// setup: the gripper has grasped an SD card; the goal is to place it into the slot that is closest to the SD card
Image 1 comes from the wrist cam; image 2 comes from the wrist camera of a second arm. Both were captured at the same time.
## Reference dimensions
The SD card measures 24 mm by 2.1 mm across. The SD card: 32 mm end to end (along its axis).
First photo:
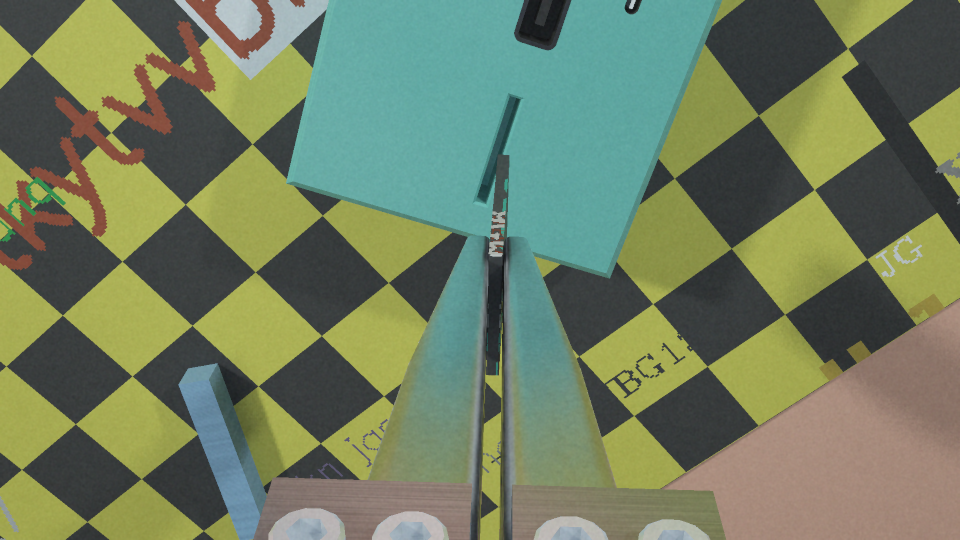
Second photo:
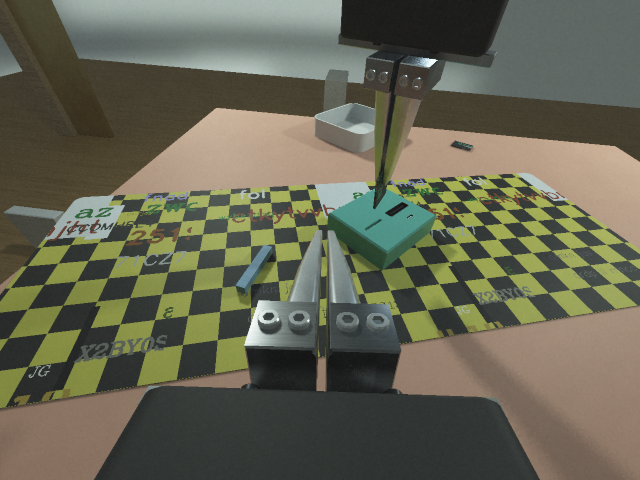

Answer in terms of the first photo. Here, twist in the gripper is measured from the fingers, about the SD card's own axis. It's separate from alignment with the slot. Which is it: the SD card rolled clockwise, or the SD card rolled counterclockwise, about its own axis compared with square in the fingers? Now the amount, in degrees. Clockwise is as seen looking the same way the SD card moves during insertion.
0°
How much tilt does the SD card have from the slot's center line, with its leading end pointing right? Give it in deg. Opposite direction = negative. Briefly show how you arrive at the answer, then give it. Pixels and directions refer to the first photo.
Leading end at [502, 211]
30 mm back along its center line: [494, 310]
If it were straight, that would be at [501, 280]
The difference has a component of 6.4 px left
At about 6.36 px/mm, that's 6.4 / 6.36 = 1.0 mm
Its back end leans asin(1.0 / 30) = 2° that way, so its leading end points right
Answer: 2
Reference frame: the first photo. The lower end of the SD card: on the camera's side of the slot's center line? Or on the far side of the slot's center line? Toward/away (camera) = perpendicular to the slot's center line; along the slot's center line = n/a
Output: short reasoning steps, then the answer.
The first photo: leading end at [502, 211], slot at [497, 152]
The second photo: leading end at [379, 200], slot at [373, 224]
Let g be the gap along the axis, d the offset away from the first photo's camera, and s the offset to the right in the first photo
s ≈ 1.0 mm
In the first photo it looks 10.9 mm out along the axis: 0.3 g + 0.95 d - 0.01 s = 10.9
In the second photo it looks 21.9 mm out along the axis: 0.79 g - 0.6 d - 0.15 s = 21.9
Solving: g = 29.5 mm, d = 2.2 mm
Answer: Far side
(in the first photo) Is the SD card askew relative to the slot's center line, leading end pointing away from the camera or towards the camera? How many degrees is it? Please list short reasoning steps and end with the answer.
If it were straight, the SD card would be seen about 21° from end-on
It's seen about 32° from end-on
Its back end leans 32 - 21 = 11° away from the camera, so its leading end points towards the camera
Answer: Towards, 11°
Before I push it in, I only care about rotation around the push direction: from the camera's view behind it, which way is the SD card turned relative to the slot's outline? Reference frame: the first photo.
Counterclockwise
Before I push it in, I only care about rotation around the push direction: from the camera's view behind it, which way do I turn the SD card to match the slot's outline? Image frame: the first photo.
Clockwise
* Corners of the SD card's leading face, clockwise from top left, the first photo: [497, 153], [509, 154], [505, 265], [495, 265]
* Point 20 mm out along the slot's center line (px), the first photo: [497, 183]
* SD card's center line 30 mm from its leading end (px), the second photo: [383, 173]
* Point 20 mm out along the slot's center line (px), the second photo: [377, 207]
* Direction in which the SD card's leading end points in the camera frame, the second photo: [0.07, 0.63, 0.78]
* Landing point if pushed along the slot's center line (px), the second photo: [373, 225]
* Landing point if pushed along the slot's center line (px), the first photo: [502, 162]
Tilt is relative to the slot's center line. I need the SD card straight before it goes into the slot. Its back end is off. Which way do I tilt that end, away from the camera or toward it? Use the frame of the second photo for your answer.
Away from the camera.
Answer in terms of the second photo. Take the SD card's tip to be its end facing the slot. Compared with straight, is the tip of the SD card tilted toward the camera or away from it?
The tip is tilted 10° away from the camera.
